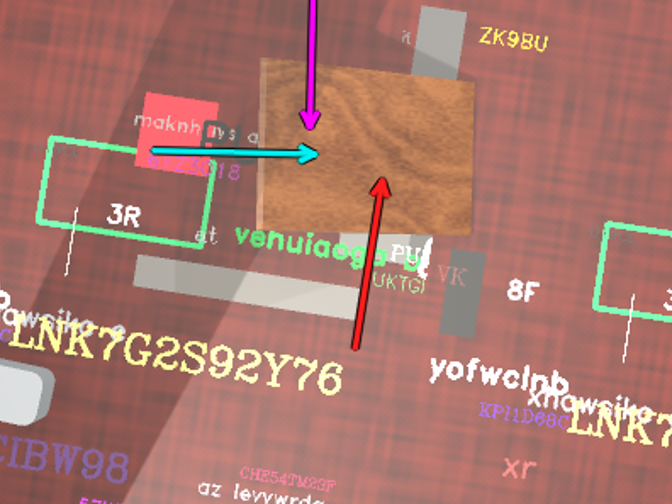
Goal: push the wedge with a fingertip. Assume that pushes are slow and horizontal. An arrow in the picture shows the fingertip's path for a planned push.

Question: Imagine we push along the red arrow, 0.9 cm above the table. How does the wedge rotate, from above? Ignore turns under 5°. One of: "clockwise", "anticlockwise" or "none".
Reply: anticlockwise
